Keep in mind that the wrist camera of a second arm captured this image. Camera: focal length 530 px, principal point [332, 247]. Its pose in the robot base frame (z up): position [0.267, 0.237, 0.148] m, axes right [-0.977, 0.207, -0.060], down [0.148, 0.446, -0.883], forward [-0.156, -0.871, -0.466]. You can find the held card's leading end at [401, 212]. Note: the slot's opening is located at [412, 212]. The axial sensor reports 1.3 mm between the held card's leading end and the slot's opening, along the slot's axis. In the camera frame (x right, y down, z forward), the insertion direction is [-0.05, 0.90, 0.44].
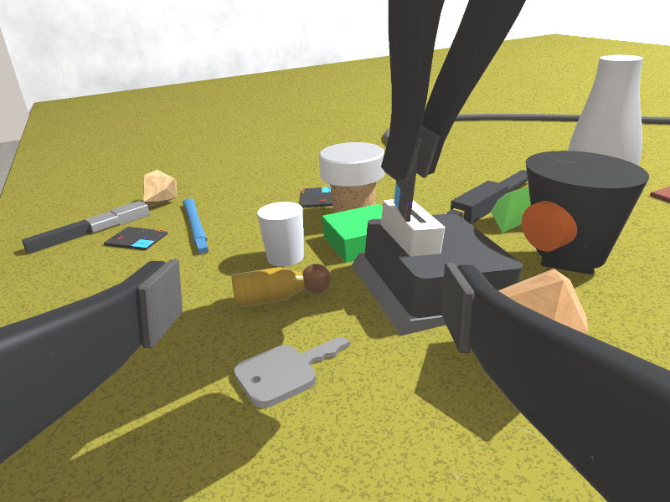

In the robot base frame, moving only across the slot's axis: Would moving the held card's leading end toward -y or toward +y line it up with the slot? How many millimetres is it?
-y, 1.6 mm
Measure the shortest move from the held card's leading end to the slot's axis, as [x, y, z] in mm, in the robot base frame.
[-6.4, -1.6, -0.8]
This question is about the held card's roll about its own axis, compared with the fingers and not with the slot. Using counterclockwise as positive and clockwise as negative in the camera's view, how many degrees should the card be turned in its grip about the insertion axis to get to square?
+30°
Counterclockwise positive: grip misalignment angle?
-30°
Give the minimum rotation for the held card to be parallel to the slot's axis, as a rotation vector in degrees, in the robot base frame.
[0, 0, 0]
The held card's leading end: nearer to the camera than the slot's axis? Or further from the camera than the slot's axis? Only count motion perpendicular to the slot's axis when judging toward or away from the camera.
Nearer
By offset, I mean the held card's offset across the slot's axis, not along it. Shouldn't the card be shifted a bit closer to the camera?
No
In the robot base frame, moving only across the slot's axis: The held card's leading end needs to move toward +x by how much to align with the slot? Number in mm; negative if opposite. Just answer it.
-6.4
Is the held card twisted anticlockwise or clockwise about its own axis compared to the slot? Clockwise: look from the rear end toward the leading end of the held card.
Clockwise
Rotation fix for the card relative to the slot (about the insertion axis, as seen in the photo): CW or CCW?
CCW
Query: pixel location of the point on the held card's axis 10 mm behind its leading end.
[403, 192]
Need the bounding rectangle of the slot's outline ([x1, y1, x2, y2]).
[399, 203, 427, 223]
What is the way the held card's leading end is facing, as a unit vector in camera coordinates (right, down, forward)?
[-0.05, 0.90, 0.44]
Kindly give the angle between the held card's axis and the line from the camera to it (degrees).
69°
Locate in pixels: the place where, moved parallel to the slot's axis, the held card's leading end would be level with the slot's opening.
[401, 214]
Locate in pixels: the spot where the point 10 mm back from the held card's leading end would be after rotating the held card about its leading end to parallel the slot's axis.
[403, 192]
